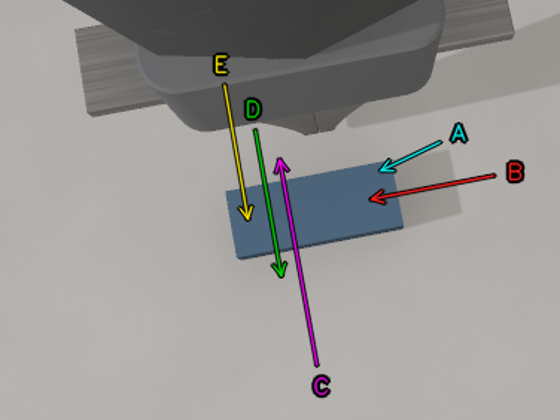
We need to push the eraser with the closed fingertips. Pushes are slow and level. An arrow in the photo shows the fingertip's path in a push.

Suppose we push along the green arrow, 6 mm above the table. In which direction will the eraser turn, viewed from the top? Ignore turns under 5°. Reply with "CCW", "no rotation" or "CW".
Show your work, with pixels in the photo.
The push goes from (255, 130) to (281, 275).
In the photo, it goes mostly down.
The center of mass is at (315, 210).
The push's line passes left of the center of mass.
Pushing down, left of the center of mass, turns it counterclockwise.
Answer: CCW
